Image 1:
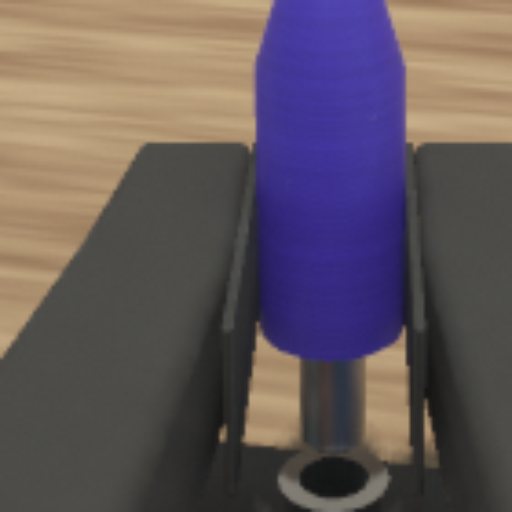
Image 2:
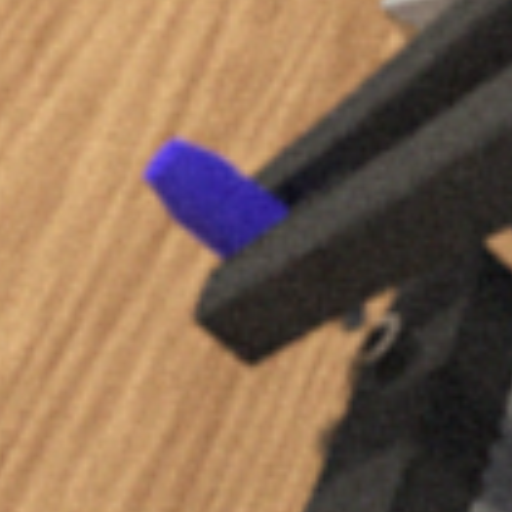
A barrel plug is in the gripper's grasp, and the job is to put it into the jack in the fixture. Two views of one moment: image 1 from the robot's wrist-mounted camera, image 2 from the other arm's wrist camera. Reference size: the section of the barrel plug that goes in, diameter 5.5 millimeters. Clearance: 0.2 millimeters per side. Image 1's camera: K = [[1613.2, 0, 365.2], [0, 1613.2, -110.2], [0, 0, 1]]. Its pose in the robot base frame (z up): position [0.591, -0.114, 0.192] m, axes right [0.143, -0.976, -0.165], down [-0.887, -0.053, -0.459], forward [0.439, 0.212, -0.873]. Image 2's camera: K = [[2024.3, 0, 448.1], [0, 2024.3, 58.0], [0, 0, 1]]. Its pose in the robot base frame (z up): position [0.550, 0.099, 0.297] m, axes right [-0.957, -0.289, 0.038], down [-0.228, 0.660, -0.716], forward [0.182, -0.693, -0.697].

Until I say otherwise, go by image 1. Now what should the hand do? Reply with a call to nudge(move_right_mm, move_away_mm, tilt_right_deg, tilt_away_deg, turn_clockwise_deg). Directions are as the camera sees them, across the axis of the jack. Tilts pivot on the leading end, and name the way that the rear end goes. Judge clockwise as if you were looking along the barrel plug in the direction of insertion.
nudge(0.0, 0.2, 0, 0, 0)
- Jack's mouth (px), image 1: [333, 477]
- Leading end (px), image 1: [333, 441]
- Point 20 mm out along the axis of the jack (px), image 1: [332, 263]
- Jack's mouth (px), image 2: [376, 338]
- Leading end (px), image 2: [360, 324]
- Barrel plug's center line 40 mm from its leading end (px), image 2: [165, 161]
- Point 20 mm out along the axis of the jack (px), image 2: [282, 259]
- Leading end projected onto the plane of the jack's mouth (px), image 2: [377, 338]
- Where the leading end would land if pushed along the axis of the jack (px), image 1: [333, 479]
